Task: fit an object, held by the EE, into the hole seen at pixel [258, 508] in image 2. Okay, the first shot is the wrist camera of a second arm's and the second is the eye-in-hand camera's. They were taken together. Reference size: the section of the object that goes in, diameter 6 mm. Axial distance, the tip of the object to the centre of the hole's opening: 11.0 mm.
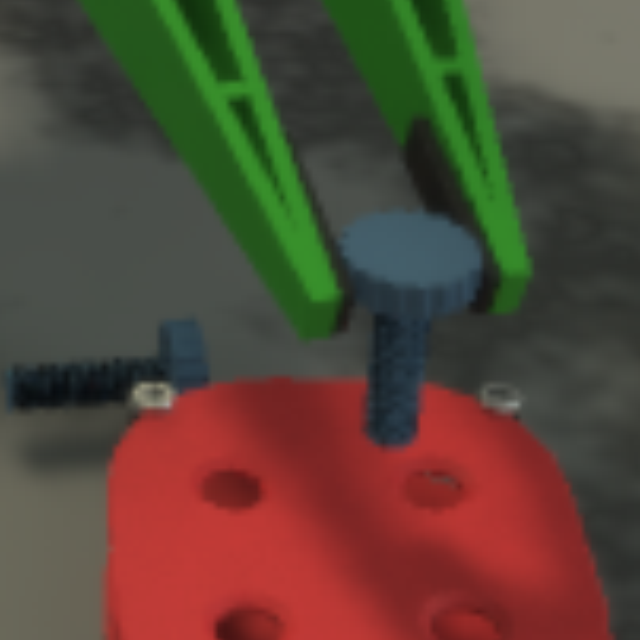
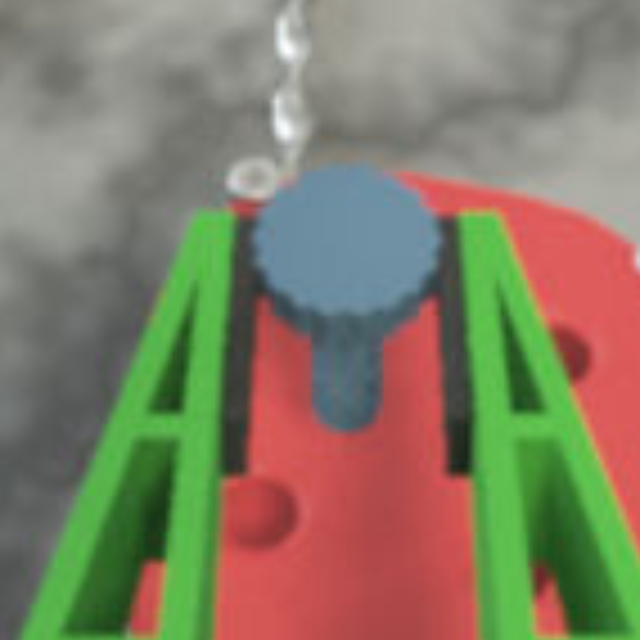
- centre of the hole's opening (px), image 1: (434, 483)
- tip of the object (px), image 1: (389, 432)
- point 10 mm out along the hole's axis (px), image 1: (443, 410)
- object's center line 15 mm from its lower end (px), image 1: (402, 316)
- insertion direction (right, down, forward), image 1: [-0.05, 0.88, 0.48]
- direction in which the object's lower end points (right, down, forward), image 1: [-0.05, 0.88, 0.48]
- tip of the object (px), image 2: (346, 405)
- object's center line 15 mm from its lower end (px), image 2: (346, 302)
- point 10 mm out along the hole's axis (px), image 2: (255, 448)
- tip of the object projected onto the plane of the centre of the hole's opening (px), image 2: (346, 473)
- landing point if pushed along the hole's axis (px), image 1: (380, 513)

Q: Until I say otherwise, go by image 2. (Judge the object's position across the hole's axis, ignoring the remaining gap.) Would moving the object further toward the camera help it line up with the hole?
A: Yes

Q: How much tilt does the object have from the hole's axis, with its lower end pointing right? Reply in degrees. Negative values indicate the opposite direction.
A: 0

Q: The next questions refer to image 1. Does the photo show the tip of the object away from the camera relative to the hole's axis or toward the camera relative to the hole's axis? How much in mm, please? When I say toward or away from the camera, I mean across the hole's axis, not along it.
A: 6 mm toward
